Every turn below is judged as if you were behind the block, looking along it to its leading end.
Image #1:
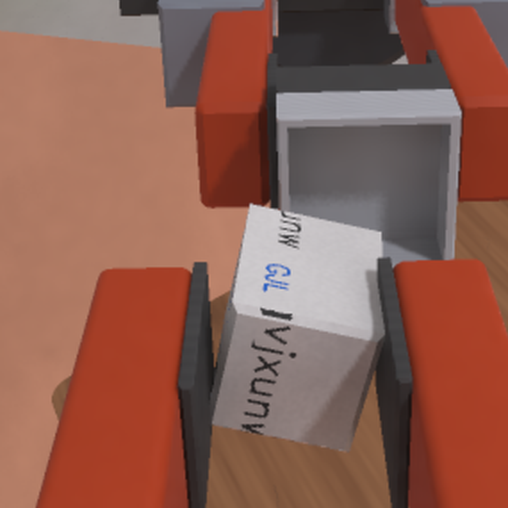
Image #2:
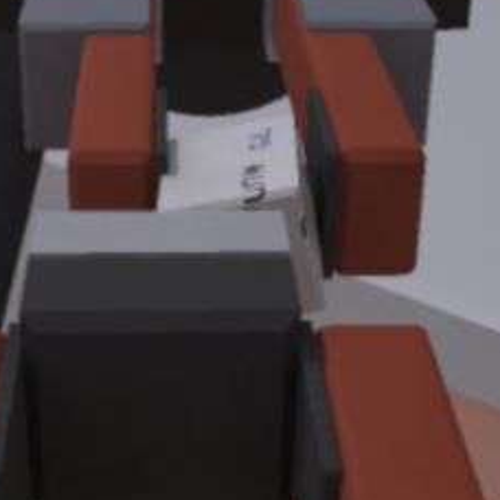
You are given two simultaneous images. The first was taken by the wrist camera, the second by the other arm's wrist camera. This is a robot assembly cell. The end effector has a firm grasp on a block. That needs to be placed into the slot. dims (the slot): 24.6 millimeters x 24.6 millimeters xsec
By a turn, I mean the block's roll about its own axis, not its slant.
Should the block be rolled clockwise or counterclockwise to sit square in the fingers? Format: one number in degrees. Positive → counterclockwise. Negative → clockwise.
+14
